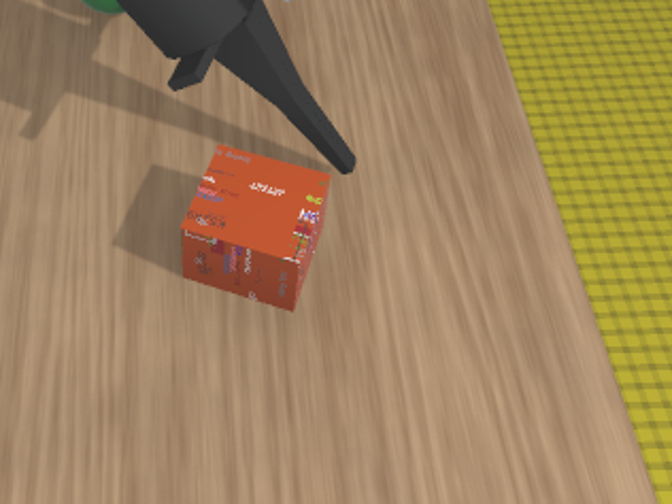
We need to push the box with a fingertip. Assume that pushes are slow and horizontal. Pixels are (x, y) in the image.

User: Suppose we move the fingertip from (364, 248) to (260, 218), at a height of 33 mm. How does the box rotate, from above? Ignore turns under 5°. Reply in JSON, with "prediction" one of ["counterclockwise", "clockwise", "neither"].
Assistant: {"prediction": "neither"}
